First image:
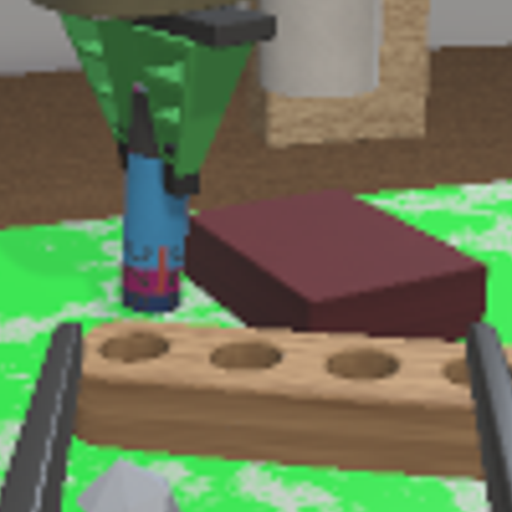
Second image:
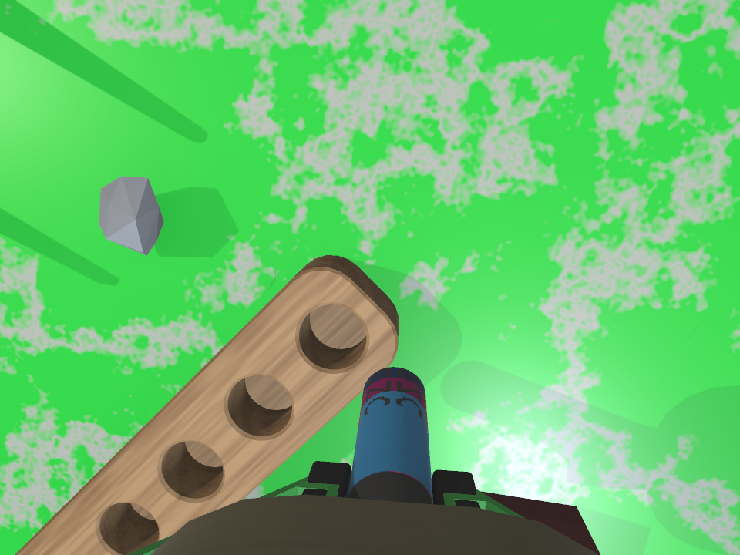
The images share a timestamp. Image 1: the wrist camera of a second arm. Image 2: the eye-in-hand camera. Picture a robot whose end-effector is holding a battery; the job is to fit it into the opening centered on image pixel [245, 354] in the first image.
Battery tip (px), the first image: (149, 304)
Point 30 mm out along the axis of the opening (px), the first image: (244, 251)
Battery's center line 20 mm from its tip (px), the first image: (153, 239)
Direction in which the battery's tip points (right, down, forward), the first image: [-0.09, 0.95, 0.29]
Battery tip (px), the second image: (394, 394)
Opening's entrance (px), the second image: (259, 407)
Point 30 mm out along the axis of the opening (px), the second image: (227, 460)
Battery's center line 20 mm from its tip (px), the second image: (392, 434)
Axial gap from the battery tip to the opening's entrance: 2.2 mm
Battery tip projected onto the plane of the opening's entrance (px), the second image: (394, 391)
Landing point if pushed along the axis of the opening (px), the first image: (150, 311)
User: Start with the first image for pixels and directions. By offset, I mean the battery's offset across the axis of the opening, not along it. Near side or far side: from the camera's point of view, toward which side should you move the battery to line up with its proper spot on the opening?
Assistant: Near side
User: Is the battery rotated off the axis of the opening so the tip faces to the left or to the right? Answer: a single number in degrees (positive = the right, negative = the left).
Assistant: -6
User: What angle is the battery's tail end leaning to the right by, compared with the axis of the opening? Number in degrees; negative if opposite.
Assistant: +6
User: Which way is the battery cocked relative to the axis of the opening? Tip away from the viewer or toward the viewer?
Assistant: Toward
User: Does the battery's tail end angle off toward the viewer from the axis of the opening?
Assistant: No
